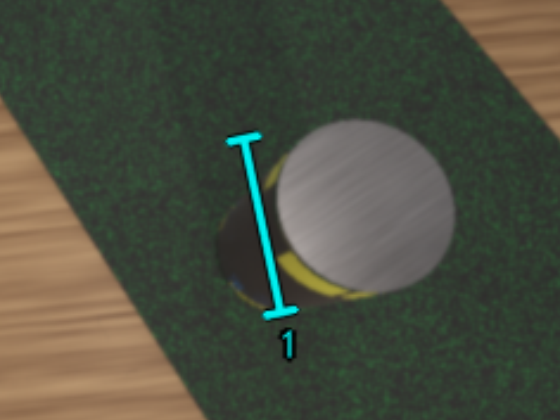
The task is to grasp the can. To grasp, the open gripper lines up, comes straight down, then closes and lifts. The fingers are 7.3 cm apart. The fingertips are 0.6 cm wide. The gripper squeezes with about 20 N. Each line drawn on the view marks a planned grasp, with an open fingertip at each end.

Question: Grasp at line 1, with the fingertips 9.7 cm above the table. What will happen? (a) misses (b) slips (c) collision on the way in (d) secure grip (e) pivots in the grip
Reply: b
